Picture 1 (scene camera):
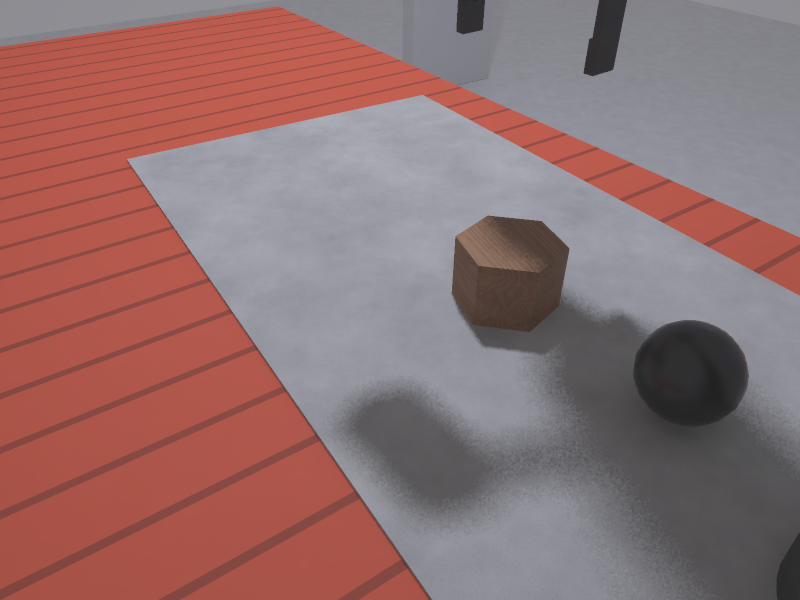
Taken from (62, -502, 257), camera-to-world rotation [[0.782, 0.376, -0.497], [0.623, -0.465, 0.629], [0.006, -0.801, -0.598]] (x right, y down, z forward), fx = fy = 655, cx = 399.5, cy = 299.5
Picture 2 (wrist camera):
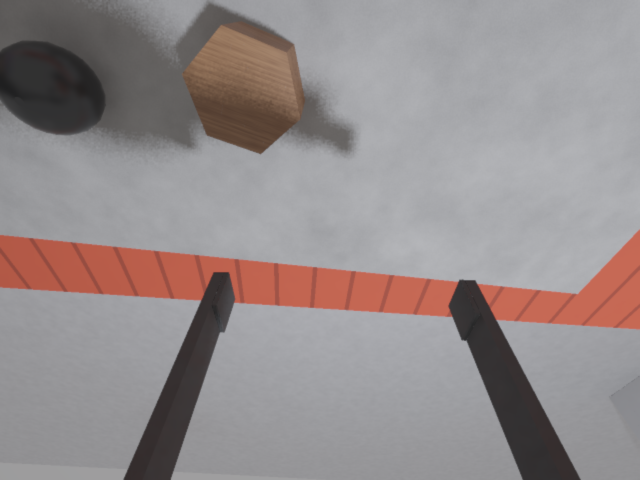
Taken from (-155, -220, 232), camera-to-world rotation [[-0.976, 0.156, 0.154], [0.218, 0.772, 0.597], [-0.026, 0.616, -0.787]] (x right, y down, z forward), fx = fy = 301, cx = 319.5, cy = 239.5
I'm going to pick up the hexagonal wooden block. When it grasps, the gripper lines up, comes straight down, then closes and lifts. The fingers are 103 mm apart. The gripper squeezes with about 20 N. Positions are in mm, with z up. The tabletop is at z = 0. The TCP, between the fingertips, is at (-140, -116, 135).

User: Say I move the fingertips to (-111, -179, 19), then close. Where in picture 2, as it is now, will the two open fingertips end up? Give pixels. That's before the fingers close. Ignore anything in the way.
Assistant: (199, 97) and (354, 102)

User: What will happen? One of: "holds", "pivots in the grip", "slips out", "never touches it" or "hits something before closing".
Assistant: holds
